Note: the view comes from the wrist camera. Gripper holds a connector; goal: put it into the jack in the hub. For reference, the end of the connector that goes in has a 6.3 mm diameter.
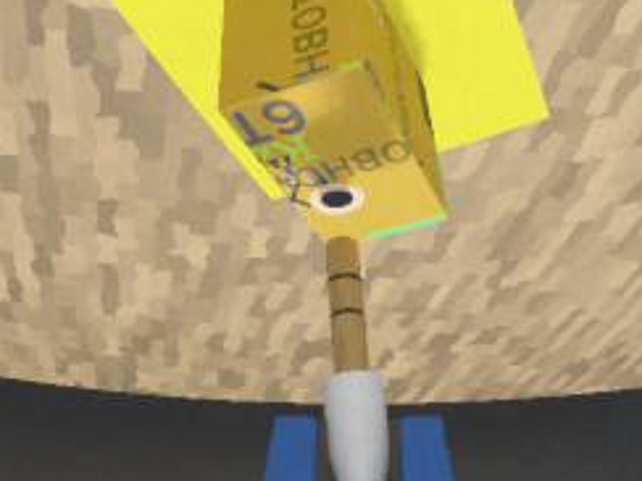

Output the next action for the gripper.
Shift the connector 1.9 mm toward the camera. Then guide it straight in.
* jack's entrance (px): (336, 198)
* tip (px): (341, 241)
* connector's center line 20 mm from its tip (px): (348, 332)
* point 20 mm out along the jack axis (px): (344, 285)
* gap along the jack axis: 8.9 mm
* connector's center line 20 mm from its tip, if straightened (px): (348, 332)
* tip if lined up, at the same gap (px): (339, 236)
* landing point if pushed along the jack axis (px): (338, 204)
